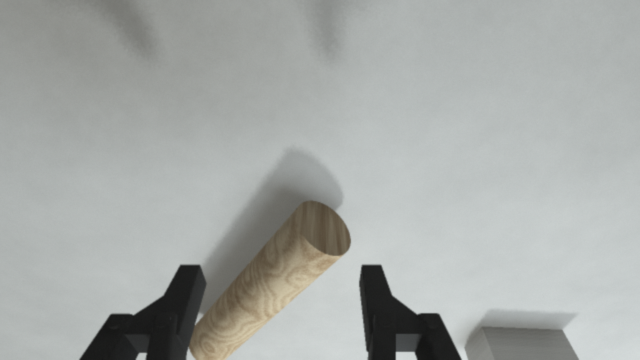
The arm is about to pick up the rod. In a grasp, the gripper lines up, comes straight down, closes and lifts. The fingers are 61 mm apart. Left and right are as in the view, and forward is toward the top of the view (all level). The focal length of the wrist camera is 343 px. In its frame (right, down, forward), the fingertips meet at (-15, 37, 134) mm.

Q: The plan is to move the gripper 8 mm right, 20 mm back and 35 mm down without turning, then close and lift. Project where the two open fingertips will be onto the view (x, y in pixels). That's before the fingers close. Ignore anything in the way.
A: (246, 238) and (366, 238)

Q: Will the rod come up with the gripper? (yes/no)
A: no
